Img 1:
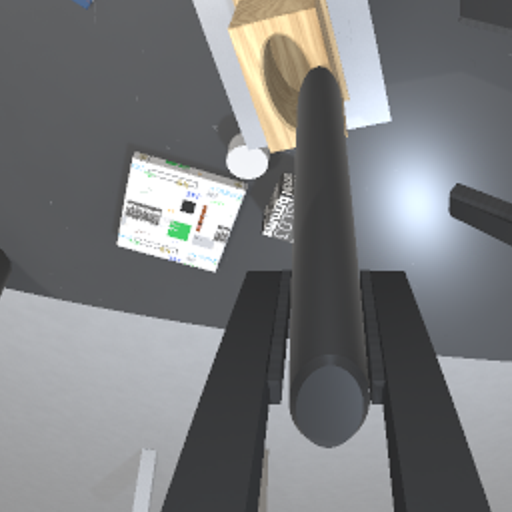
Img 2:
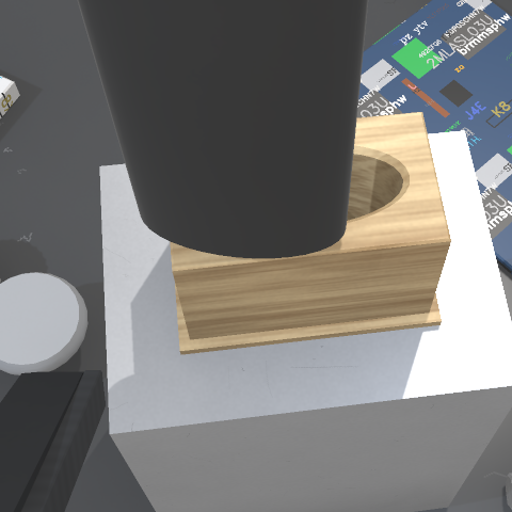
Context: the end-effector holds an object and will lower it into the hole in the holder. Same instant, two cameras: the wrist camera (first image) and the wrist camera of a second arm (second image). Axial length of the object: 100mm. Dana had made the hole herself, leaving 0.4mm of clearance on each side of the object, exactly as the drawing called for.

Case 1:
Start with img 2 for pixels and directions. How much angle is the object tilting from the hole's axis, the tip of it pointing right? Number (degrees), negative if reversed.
0
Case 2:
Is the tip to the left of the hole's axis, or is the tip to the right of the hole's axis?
Left
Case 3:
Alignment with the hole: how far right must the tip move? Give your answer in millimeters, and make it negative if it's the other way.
+10.0
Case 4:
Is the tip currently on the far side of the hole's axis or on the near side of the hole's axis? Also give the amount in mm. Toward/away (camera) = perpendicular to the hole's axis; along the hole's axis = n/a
Near side, 7.3 mm
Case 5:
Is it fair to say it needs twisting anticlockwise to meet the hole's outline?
Yes
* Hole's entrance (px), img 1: (290, 85)
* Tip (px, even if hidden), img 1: (319, 112)
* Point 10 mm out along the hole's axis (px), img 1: (289, 101)
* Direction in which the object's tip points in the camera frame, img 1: [-0.02, -0.67, 0.75]
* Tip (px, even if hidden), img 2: (243, 222)
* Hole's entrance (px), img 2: (303, 186)
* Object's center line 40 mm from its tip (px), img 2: (226, 57)
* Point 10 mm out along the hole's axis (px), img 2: (303, 151)
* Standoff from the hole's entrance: 1.2 mm
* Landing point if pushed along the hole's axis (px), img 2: (243, 226)
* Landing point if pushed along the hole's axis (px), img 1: (319, 110)
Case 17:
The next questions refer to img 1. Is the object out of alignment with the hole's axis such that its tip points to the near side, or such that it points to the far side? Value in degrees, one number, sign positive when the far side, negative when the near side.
0
